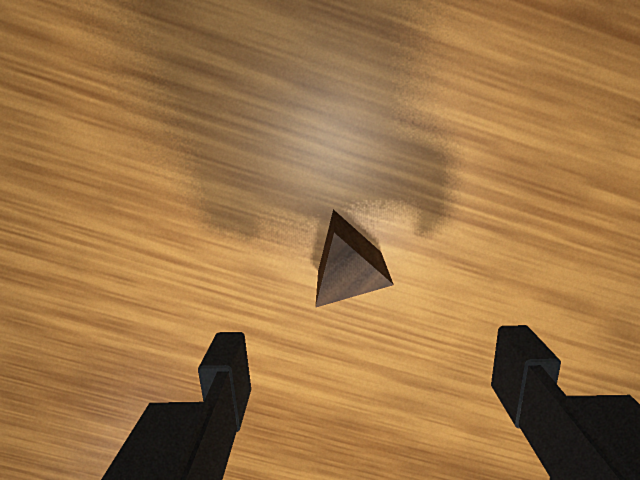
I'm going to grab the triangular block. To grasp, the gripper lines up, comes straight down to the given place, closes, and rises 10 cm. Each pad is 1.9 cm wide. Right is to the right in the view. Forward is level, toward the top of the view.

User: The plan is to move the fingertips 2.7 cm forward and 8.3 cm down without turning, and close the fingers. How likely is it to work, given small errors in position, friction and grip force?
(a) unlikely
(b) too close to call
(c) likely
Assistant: b

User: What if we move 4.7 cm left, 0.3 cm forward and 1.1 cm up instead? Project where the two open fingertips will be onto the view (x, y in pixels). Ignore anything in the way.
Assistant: (74, 377) and (341, 372)
